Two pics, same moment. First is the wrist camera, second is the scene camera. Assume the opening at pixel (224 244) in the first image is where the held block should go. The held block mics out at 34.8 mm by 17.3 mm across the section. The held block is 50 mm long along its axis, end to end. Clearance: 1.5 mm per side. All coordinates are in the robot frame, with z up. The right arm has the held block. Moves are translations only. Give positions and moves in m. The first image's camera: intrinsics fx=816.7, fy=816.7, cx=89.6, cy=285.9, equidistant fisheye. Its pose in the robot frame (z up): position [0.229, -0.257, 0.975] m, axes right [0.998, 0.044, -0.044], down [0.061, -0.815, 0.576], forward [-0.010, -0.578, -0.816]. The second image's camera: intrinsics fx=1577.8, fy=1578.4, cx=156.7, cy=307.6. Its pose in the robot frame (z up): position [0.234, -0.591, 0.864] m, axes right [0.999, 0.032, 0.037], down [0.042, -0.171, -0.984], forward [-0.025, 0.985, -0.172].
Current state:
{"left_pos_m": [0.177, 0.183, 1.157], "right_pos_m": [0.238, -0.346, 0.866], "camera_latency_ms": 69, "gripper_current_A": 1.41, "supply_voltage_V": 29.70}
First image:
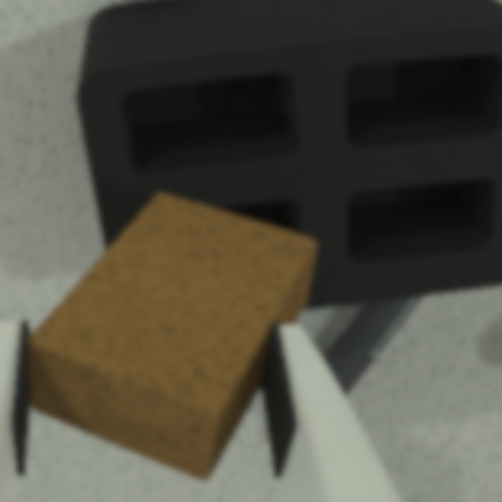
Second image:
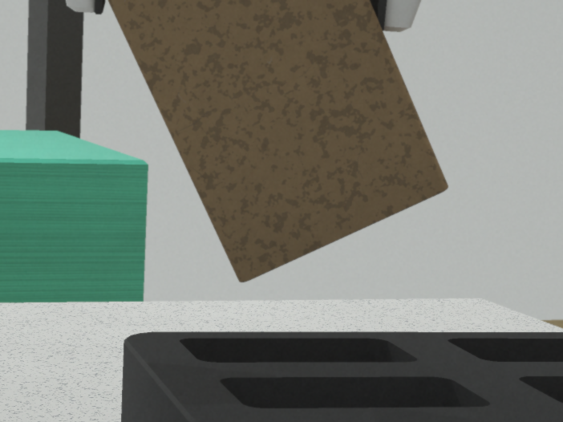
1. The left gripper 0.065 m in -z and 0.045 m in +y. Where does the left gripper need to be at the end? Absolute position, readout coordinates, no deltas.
[0.177, 0.228, 1.092]
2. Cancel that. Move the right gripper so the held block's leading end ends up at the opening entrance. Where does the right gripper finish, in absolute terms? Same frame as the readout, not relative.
[0.241, -0.359, 0.842]
